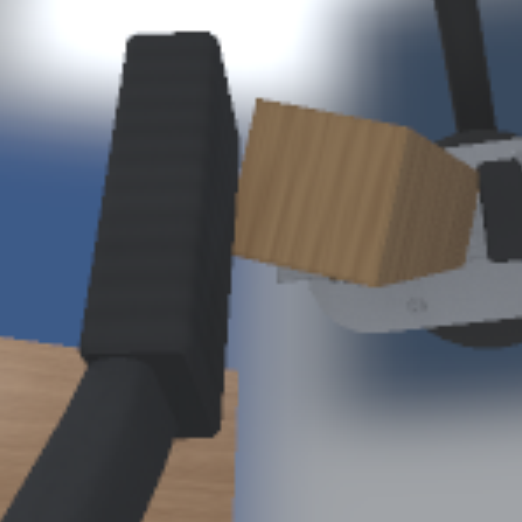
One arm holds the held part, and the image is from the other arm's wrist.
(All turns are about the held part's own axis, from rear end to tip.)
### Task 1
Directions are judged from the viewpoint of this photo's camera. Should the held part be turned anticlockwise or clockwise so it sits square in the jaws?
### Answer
anticlockwise
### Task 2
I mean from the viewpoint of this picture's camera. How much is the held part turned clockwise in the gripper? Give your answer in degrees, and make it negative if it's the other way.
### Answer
+19
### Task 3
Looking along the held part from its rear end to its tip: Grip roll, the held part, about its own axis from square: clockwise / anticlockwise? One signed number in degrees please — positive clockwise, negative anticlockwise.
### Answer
-19
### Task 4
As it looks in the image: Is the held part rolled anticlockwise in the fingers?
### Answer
no
